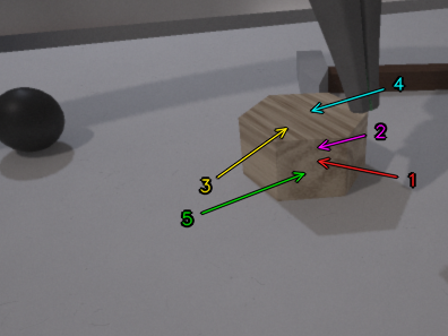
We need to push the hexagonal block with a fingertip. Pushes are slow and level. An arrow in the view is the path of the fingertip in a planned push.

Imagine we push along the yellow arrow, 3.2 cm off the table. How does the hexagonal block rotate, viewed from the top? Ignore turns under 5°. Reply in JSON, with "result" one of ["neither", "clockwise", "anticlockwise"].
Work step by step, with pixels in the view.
The push goes from [217, 177] to [286, 128].
In the view, it goes mostly right.
The center of mass is at [304, 142]. Projected to the push's height, it's at [304, 129].
The push's line passes above the center of mass.
Pushing right, above the center of mass, turns it clockwise.
Answer: {"result": "clockwise"}
